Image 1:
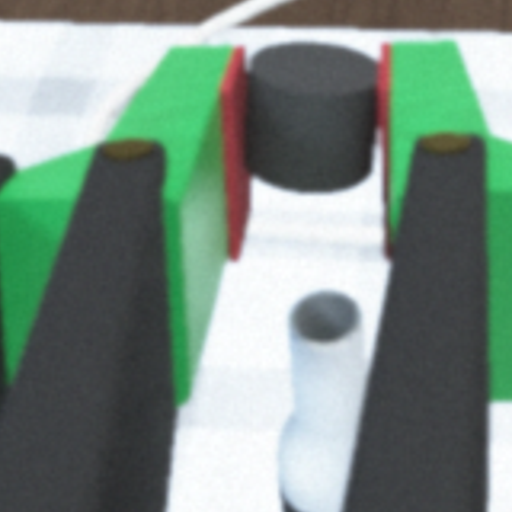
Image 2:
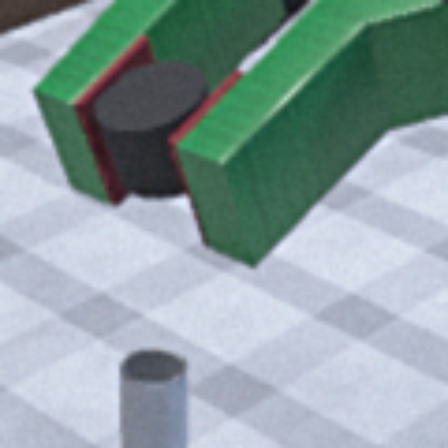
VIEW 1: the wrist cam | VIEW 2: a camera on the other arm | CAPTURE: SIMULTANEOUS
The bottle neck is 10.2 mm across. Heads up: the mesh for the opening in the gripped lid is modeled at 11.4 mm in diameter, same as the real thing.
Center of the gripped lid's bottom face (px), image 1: [307, 164]
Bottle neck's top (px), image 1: [324, 317]
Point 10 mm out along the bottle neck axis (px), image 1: [320, 263]
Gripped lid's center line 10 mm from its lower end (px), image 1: [314, 84]
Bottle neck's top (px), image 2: [154, 366]
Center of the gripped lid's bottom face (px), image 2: [175, 165]
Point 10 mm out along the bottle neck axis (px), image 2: [153, 308]
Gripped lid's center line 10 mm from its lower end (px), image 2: [154, 109]
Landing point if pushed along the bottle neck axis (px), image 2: [175, 354]
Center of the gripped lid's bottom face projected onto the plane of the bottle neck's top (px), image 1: [321, 345]
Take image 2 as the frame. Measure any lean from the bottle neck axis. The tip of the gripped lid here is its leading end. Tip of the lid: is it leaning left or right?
Right.
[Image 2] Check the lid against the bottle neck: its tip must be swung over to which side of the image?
Left
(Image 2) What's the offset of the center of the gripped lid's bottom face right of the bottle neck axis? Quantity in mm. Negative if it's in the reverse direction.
3
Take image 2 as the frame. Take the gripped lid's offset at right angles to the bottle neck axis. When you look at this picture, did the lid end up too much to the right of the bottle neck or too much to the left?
right
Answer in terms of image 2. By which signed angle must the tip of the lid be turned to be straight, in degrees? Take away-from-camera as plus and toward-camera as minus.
-9°
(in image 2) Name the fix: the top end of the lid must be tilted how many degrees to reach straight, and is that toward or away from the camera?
9 degrees away from the camera
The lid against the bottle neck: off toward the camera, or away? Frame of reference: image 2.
away
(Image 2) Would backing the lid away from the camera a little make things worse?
Yes
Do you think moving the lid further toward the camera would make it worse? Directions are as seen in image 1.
Yes
